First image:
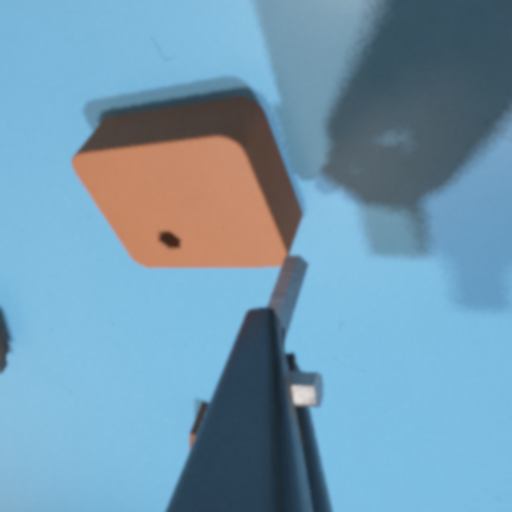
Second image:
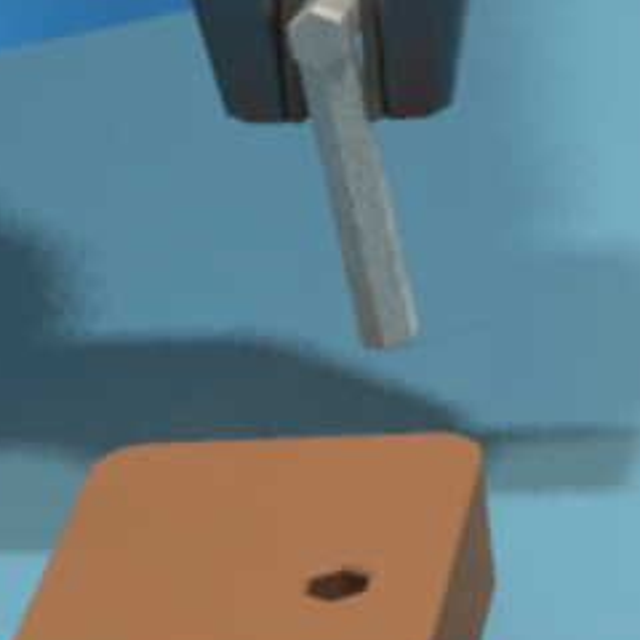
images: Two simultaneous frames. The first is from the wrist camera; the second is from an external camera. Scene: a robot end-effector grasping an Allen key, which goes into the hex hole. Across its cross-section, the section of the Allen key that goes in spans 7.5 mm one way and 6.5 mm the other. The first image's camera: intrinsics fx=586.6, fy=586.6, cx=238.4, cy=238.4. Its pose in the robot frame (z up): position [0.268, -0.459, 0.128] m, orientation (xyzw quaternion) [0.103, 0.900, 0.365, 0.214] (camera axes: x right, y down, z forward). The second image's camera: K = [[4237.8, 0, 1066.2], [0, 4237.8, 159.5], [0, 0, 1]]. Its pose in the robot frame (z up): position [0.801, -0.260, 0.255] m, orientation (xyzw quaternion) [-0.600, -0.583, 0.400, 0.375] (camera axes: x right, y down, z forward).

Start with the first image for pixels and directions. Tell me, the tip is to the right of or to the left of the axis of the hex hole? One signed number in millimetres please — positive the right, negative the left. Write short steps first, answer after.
Tip at (295, 263), hex hole at (169, 240)
Gap along the axis ≈ 9.5 mm
Pushed straight in, it lands at (304, 238)
Its miss has a component of 121.8 px to the right
Scale that way ≈ 3.4 px/mm
Offset = 121.8 / 3.4 = 35.8 mm
=> 35.8
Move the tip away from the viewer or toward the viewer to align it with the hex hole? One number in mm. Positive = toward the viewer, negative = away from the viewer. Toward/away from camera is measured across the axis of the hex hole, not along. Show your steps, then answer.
The first image: tip at (295, 263), hex hole at (169, 240)
The second image: tip at (390, 339), hex hole at (336, 582)
Let g be the gap along the axis, d the offset away from the first image's camera, and s the offset to the right in the first image
s ≈ 35.8 mm
In the first image it looks -10.7 mm out along the axis: 0.8 g + 0.59 d - 0.07 s = -10.7
In the second image it looks 28.9 mm out along the axis: 0.88 g - 0.36 d + 0.3 s = 28.9
Solving: g = 9.6 mm, d = -26.9 mm
=> -26.9
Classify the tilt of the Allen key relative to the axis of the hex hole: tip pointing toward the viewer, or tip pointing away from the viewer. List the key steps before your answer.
Tip at (295, 263)
10 mm back along its center line: (287, 288)
If it were straight, that would be at (285, 291)
The difference has a component of 3.0 px toward the viewer
At about 2.4 px/mm, that's 3.0 / 2.4 = 1.2 mm
Its back end leans asin(1.2 / 10) = 7° that way, so its tip points away from the viewer
=> Away
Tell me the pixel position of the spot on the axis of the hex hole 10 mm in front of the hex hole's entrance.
(156, 264)
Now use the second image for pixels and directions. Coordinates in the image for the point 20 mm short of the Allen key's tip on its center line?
(357, 190)
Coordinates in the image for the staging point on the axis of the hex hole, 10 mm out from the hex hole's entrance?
(326, 506)
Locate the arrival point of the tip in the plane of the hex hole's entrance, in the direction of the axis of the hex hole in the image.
(398, 408)
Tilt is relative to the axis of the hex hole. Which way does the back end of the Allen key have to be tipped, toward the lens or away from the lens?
Toward the lens
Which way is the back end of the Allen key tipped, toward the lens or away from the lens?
Away from the lens
